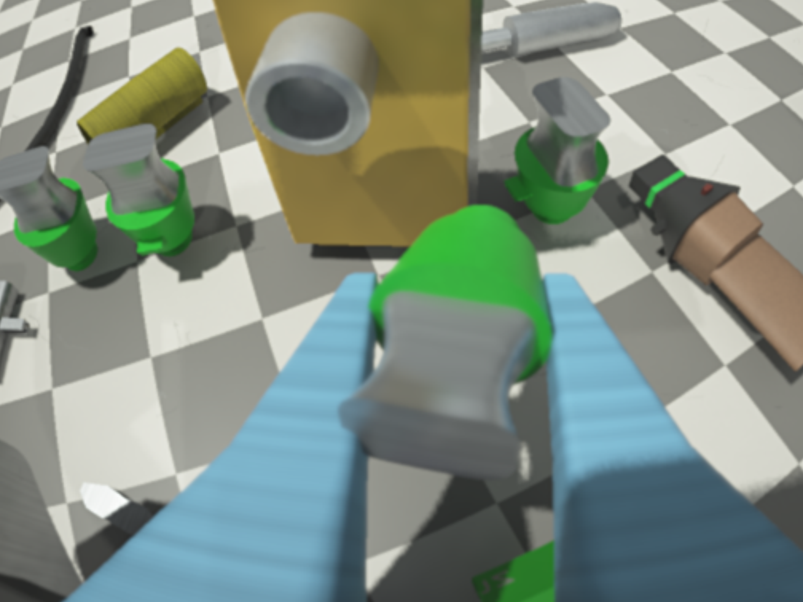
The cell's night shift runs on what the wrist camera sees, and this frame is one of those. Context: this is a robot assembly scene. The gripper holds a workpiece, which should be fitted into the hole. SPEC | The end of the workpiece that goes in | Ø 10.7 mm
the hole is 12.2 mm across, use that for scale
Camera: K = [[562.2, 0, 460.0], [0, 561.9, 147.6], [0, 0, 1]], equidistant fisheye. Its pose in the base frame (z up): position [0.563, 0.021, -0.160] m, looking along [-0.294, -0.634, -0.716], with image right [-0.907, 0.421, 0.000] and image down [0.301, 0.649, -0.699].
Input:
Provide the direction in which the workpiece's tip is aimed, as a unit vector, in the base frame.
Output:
[-0.57, -0.77, -0.28]
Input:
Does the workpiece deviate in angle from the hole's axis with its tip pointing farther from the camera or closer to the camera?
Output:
Farther
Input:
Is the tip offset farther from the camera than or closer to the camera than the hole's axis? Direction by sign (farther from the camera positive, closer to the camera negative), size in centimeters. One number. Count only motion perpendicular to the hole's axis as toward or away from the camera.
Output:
0.8
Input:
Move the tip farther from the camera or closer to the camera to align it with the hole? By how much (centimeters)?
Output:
Closer, 0.8 cm
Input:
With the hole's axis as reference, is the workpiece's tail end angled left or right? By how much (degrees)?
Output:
Left, 13.5 deg
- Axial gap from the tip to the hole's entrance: 1.2 cm
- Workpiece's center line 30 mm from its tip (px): (434, 416)
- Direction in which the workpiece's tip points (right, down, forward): [0.19, -0.47, 0.86]
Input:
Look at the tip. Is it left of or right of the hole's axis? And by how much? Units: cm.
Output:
Right, 2.6 cm
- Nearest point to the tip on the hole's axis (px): (288, 176)
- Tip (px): (484, 235)
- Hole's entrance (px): (306, 112)
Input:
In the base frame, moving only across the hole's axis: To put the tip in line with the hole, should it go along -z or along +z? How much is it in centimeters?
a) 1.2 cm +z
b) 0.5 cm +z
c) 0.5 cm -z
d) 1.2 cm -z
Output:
a
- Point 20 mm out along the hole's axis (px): (274, 229)
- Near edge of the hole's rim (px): (304, 78)
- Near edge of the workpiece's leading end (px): (493, 207)
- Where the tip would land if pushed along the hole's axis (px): (481, 171)
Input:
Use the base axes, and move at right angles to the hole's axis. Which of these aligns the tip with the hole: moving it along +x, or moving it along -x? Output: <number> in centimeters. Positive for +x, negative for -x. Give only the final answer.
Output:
2.2
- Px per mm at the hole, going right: 7.0
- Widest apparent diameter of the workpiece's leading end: 74 px
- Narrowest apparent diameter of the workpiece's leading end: 57 px
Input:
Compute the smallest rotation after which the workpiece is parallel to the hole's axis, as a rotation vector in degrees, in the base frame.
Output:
[-15, 7, 11]
